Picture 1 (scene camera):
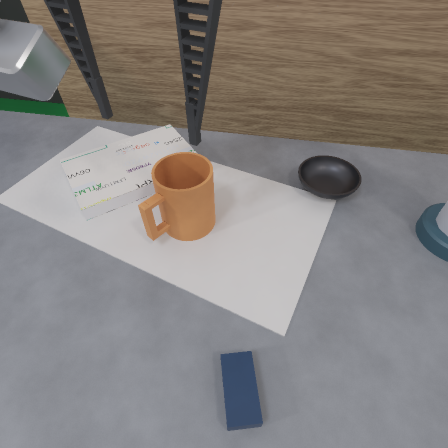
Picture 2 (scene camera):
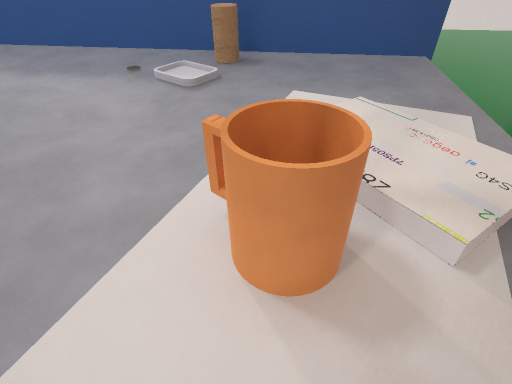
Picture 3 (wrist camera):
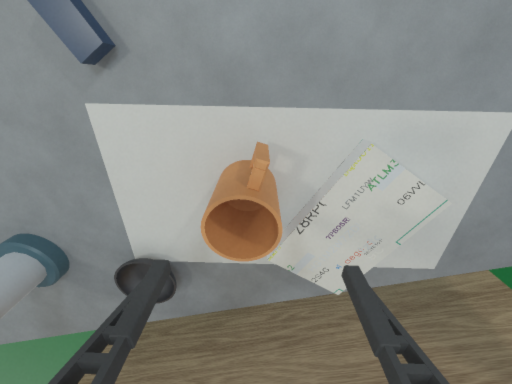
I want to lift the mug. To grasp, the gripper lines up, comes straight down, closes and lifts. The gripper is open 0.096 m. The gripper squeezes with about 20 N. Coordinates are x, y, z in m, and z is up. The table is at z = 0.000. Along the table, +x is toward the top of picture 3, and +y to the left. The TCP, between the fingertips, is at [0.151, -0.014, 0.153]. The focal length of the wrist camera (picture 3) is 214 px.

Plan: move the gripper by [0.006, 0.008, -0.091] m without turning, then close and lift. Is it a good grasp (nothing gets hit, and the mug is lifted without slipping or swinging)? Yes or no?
Yes

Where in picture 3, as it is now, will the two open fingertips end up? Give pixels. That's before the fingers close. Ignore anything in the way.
[197, 185] and [301, 188]
